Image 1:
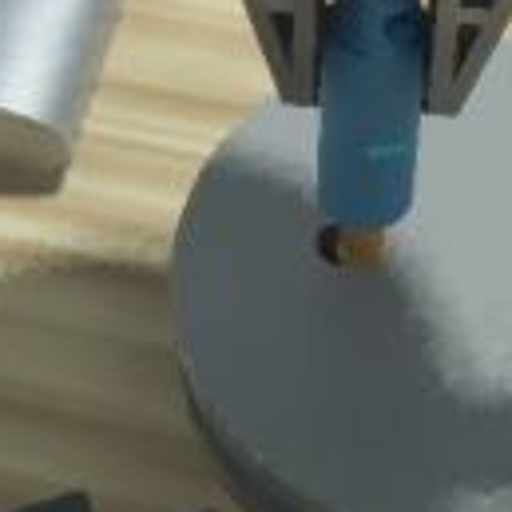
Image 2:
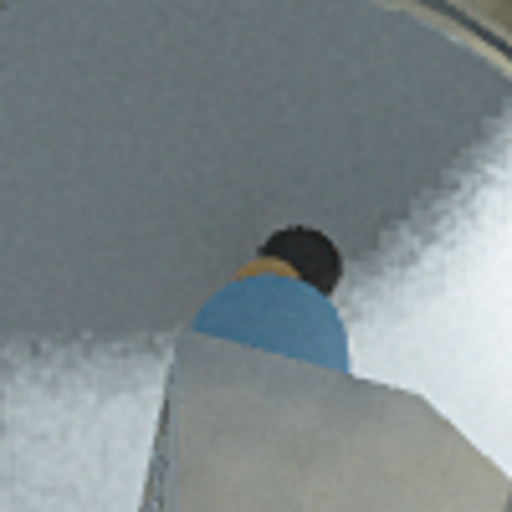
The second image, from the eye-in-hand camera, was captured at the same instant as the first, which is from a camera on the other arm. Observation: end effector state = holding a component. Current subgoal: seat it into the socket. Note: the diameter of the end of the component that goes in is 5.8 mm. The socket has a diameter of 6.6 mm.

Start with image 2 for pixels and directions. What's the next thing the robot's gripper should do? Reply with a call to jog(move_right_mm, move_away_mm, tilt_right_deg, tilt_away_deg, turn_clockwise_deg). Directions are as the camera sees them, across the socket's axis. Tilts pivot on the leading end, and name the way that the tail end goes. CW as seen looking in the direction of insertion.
jog(2.1, -2.3, -5, -2, 0)
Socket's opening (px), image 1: [342, 243]
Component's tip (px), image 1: [360, 254]
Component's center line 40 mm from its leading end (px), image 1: [375, 28]
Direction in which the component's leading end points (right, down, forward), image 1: [0.01, 0.66, 0.75]
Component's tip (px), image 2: [266, 291]
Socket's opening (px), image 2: [298, 267]
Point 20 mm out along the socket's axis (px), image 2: [282, 359]
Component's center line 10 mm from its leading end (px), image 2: [267, 341]
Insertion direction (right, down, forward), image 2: [0.08, -0.45, 0.89]
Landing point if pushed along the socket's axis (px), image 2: [267, 289]
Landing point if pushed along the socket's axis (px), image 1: [360, 256]
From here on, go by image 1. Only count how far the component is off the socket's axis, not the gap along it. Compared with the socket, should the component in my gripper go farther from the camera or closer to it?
It should go farther from the camera.
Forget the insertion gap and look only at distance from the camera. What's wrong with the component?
Too close to the camera.
